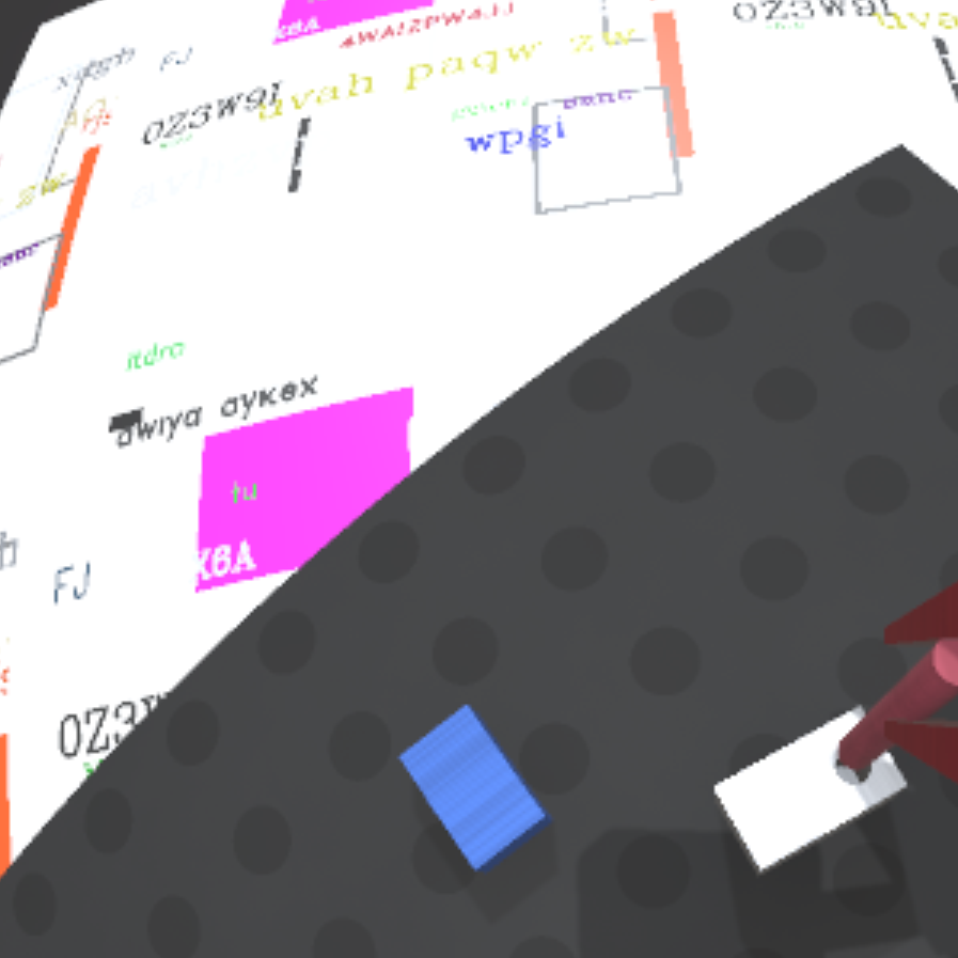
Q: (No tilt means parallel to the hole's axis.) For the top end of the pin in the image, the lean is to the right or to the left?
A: right

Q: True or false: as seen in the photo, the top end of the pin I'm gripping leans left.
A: False

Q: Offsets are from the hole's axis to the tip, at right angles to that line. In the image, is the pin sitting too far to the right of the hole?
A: No

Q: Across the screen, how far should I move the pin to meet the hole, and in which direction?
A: 2 mm to the right
